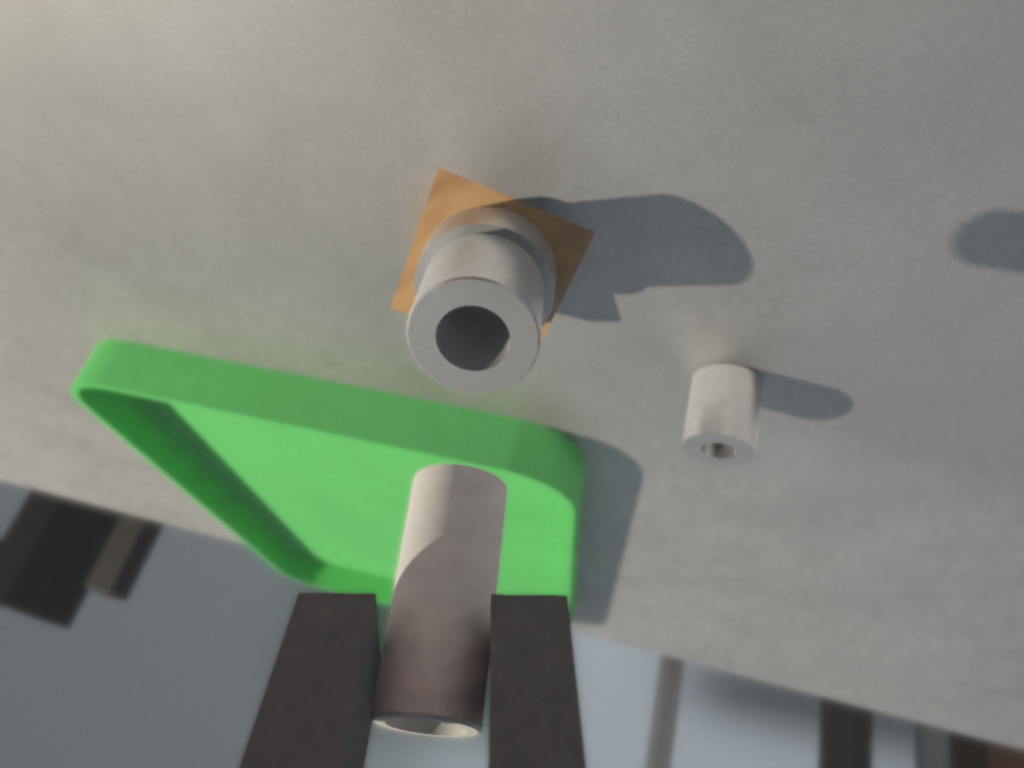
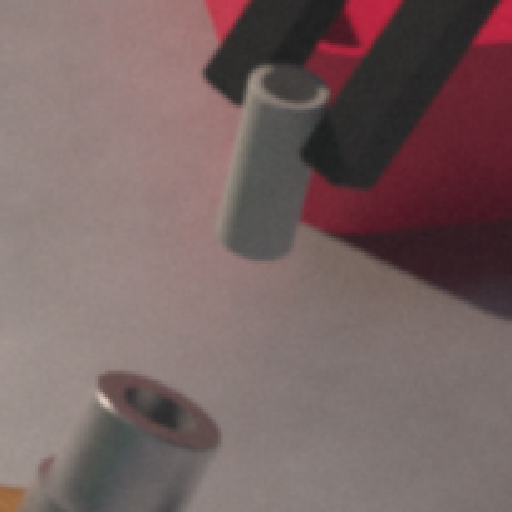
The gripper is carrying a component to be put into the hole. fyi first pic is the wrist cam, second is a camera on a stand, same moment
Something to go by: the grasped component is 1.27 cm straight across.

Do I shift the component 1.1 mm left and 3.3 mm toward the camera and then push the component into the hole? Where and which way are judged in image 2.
Not yet. That move goes the wrong way. Swing the component's rear end 10.7 degrees right and 19.9 degrees away from the camera, pivoting on its leading end. Move the component 1.1 mm left and 3.3 mm away from the camera. Then slide it straight in.
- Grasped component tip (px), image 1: (460, 486)
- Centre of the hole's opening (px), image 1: (472, 339)
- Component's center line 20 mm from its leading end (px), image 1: (439, 636)
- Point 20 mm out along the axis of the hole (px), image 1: (457, 405)
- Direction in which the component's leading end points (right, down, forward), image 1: [0.09, -0.82, 0.56]
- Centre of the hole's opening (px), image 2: (159, 409)
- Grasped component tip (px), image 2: (254, 236)
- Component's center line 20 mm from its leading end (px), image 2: (278, 137)
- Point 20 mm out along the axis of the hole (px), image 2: (210, 307)
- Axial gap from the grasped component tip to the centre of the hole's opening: 35.4 mm
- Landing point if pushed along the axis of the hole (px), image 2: (161, 418)
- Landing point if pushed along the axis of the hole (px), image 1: (486, 352)
